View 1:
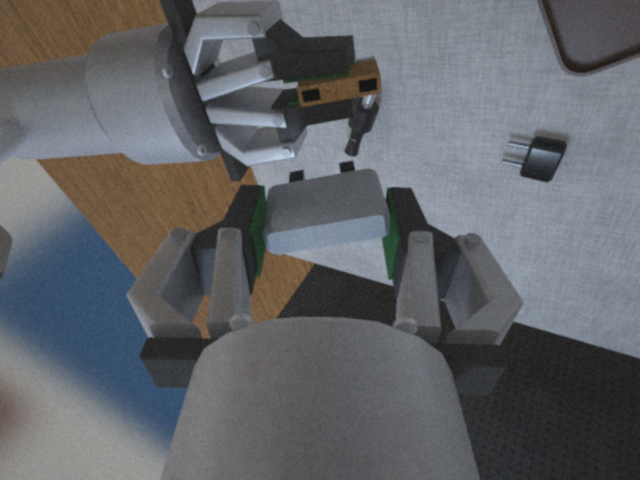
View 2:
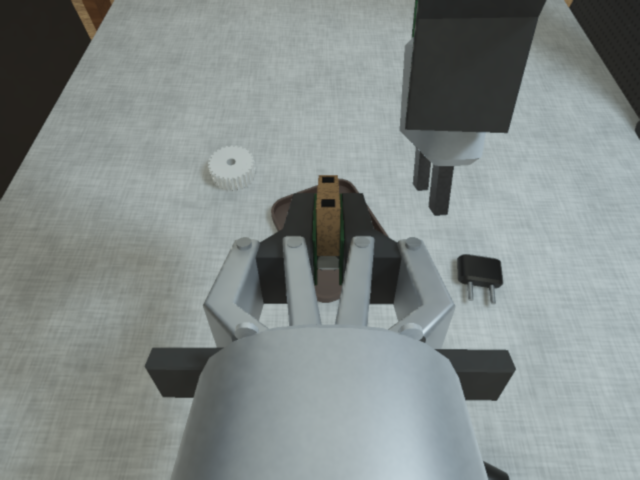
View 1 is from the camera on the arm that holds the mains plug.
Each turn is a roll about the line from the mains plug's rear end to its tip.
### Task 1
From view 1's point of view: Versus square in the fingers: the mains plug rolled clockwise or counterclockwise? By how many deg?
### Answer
Counterclockwise, 11°
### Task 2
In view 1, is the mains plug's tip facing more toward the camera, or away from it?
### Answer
Away
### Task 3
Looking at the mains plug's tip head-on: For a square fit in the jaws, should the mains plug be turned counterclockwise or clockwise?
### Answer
Counterclockwise
